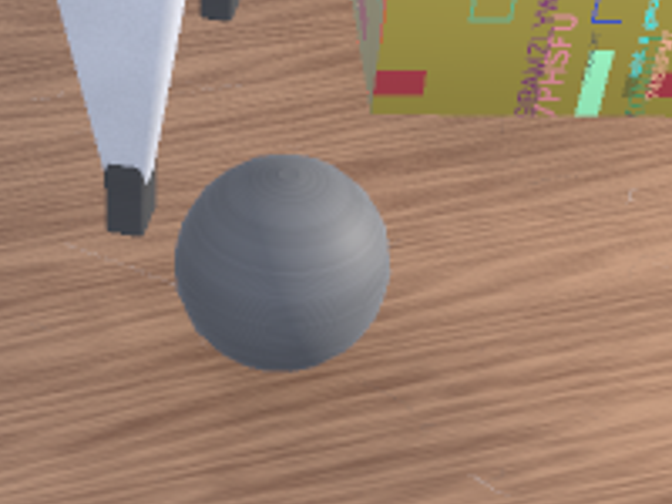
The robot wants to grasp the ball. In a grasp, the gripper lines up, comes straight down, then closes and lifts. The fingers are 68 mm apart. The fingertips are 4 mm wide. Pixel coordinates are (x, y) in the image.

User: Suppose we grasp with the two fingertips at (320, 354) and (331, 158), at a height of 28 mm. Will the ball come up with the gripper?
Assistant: Yes
